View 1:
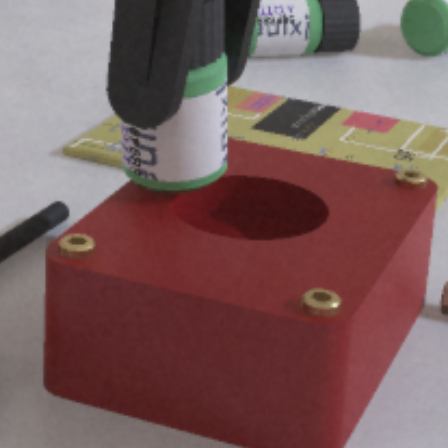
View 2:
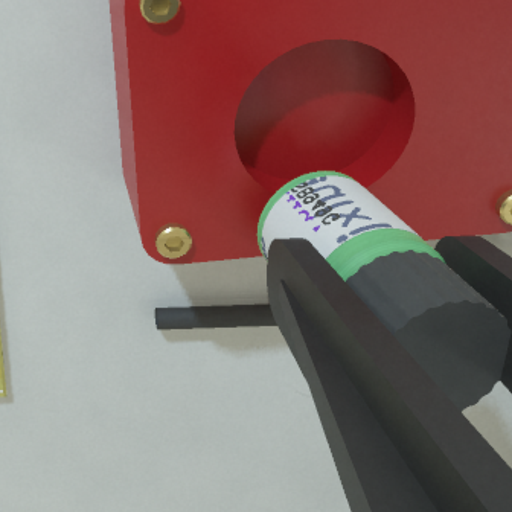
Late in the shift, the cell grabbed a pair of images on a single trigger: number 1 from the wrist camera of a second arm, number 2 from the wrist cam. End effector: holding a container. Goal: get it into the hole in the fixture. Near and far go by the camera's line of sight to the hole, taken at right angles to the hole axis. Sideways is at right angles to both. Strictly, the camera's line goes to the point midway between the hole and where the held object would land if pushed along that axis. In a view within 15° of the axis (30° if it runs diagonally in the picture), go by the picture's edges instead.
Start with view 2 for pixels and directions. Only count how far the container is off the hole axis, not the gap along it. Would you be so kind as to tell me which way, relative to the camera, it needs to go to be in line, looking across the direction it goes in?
Toward the camera
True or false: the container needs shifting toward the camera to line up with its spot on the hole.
True
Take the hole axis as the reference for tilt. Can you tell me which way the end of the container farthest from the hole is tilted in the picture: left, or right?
Right
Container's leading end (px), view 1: [175, 172]
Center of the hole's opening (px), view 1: [249, 206]
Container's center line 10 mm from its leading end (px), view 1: [174, 126]
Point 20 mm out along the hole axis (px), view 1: [256, 104]
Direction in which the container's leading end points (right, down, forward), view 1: [0.00, 0.91, 0.42]
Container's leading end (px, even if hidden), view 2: [308, 218]
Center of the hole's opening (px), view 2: [324, 123]
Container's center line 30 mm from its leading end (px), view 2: [410, 326]
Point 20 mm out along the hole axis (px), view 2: [371, 179]
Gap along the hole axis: 2.2 mm
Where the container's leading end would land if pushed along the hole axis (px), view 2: [304, 212]
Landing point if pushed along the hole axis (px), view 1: [174, 183]
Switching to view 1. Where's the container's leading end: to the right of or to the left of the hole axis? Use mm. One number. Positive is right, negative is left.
-14.3
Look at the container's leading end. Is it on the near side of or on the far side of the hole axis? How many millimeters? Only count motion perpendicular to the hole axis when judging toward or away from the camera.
Far side, 8.7 mm
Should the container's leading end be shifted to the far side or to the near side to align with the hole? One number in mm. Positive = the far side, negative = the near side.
-8.7
